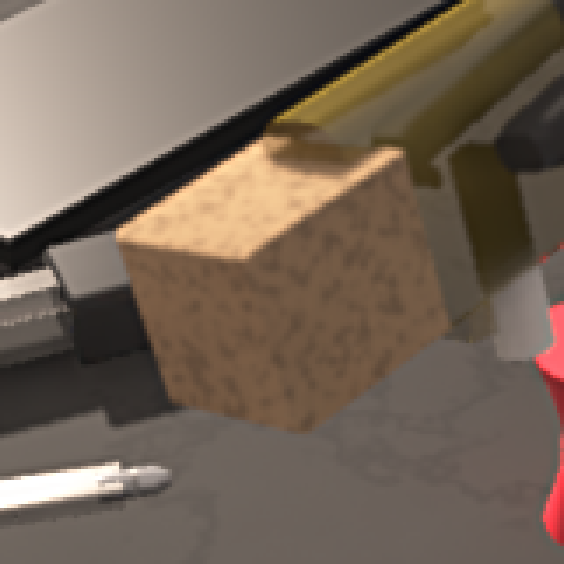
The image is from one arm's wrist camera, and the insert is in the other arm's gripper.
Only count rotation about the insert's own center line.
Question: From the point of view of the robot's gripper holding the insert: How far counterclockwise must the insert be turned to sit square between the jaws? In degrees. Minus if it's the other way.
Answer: -5
